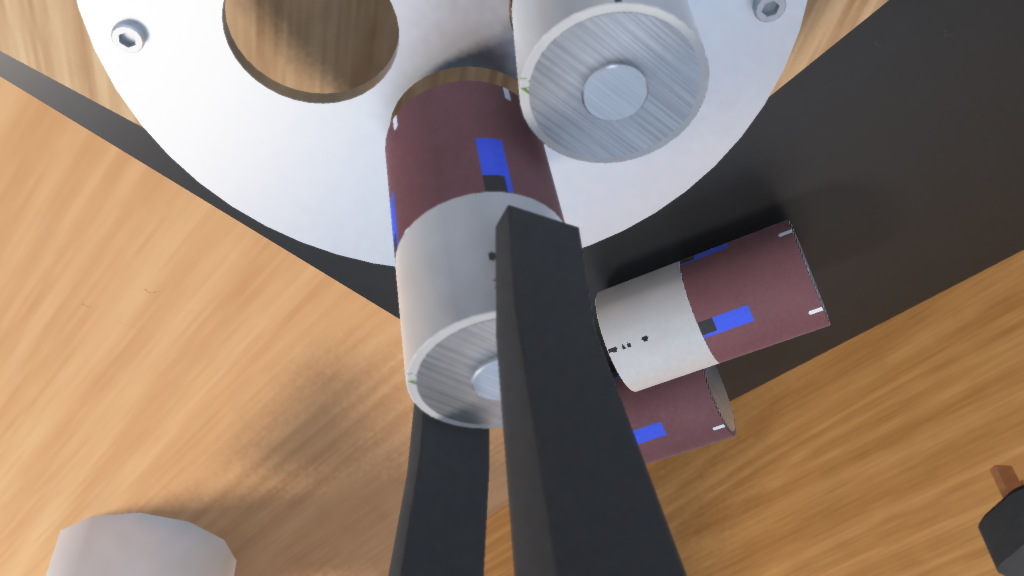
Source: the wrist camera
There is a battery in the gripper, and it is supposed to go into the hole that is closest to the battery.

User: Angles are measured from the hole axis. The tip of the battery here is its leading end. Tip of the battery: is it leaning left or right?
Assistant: Left.

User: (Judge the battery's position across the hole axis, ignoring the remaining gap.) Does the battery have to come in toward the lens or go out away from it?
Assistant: out

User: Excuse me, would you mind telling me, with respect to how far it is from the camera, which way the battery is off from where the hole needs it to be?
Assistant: Too near the camera

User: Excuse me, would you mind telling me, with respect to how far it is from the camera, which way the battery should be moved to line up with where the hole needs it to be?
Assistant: Farther from the camera

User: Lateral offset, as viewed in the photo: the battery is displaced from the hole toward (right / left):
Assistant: Left

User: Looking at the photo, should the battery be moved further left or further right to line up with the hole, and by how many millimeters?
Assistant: Further right, 1 mm
